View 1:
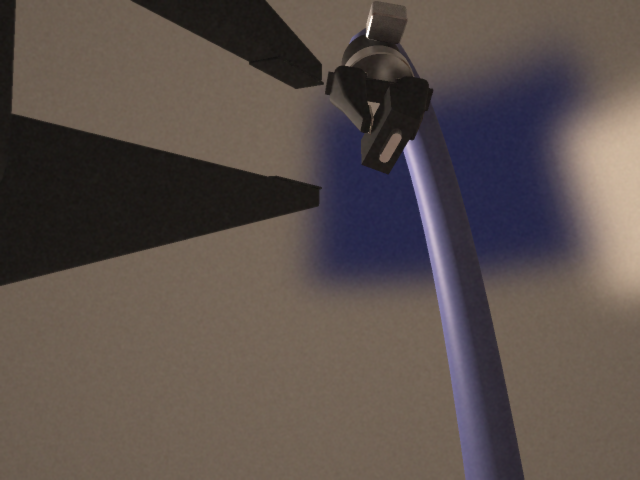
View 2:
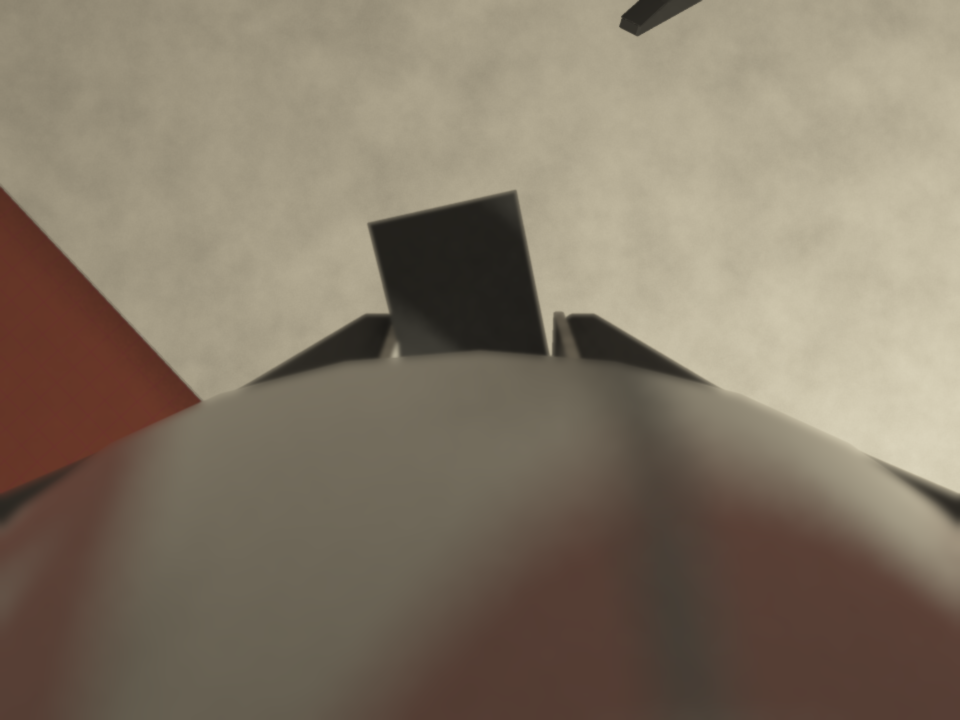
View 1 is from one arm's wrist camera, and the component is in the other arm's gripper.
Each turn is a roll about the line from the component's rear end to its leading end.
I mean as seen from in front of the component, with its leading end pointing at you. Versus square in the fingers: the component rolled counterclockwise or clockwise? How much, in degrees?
12° clockwise
